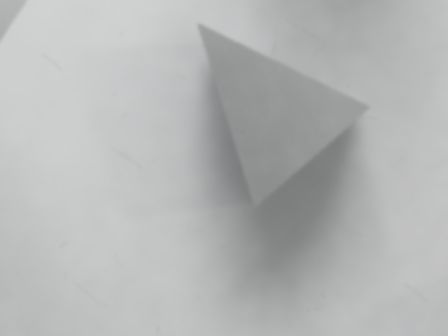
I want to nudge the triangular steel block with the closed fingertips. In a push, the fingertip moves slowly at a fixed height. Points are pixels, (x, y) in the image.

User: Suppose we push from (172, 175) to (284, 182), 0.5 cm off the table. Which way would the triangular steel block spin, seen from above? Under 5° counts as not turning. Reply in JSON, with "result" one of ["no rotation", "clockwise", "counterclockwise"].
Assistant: {"result": "counterclockwise"}
